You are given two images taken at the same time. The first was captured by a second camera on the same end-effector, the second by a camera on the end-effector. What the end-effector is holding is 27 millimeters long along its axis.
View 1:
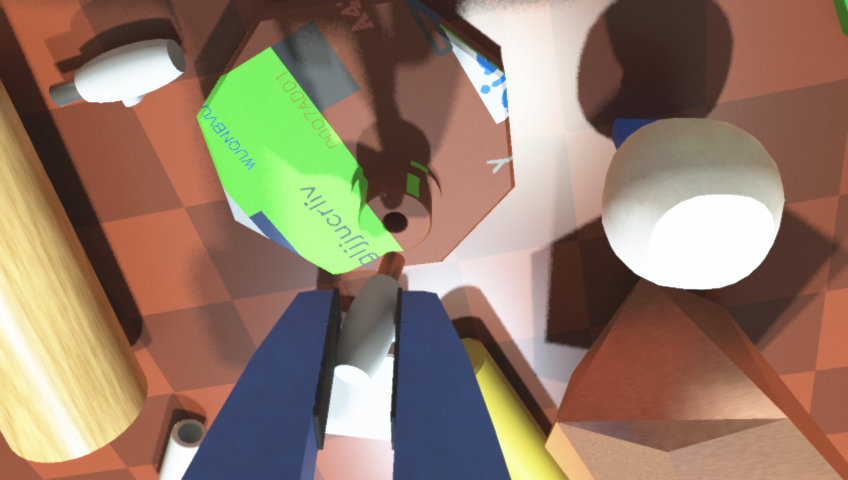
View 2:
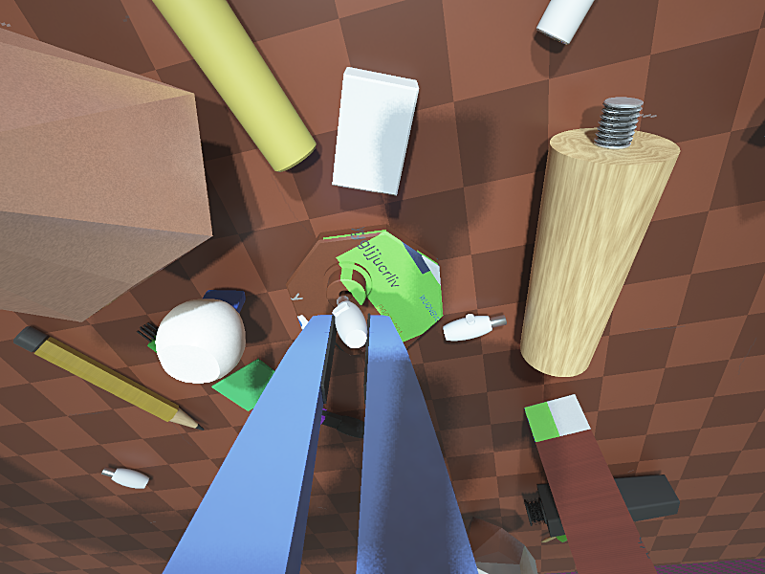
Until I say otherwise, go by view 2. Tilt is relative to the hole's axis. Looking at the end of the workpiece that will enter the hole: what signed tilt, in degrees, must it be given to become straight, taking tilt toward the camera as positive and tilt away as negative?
15°

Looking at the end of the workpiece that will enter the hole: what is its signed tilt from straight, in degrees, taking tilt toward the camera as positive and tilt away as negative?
-15°

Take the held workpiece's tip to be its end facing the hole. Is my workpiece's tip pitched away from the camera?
Yes.

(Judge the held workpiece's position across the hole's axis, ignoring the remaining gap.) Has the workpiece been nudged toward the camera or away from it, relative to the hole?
Toward it

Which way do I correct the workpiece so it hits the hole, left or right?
right

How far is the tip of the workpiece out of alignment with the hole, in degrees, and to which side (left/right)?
12 degrees, left

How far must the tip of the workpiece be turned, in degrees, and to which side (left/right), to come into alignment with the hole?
12 degrees, right

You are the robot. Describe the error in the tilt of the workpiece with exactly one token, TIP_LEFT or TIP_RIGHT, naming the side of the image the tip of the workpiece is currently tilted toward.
TIP_LEFT
